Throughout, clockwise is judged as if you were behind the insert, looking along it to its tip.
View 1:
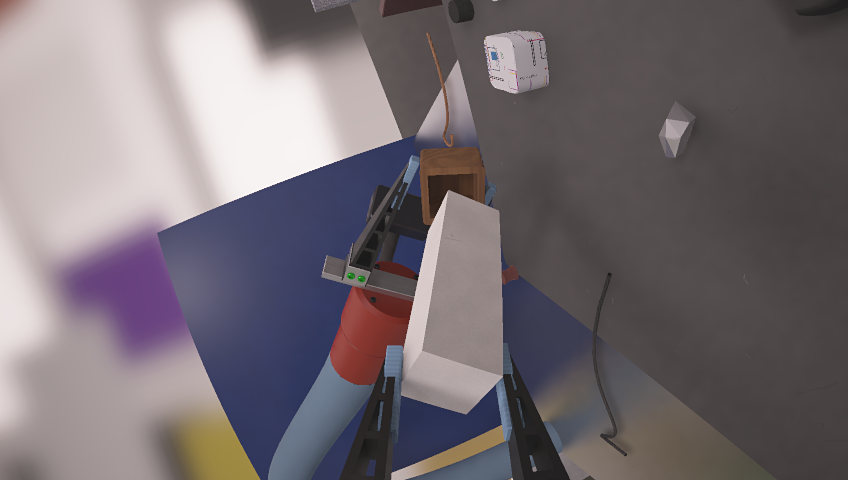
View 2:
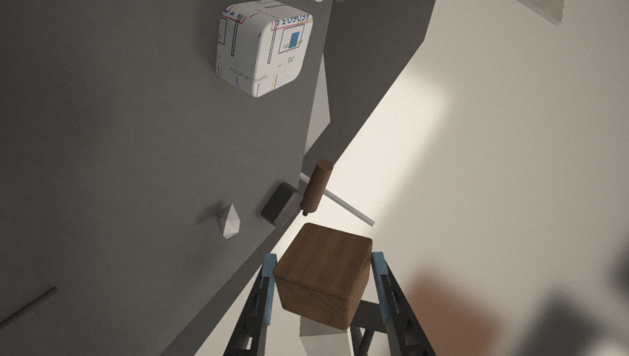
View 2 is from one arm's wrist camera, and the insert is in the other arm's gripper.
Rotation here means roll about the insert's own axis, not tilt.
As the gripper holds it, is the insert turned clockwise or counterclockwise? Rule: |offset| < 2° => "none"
clockwise

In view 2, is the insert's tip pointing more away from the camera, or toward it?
toward
